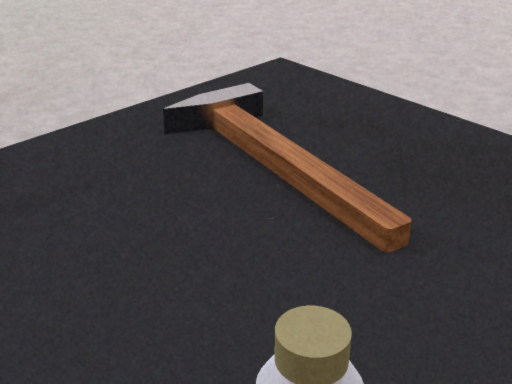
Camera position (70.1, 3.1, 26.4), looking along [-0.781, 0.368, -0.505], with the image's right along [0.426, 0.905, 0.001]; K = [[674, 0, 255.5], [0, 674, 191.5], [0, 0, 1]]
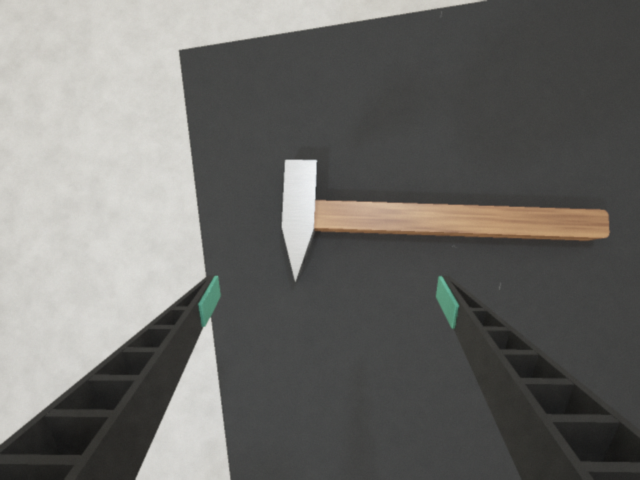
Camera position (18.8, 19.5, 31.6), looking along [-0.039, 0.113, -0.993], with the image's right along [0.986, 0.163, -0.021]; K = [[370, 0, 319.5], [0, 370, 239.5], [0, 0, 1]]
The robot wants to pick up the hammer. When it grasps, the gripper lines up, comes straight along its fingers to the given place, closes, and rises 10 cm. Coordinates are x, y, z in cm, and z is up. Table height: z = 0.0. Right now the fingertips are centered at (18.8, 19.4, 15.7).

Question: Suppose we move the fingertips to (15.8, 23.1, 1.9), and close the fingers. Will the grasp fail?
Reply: No.
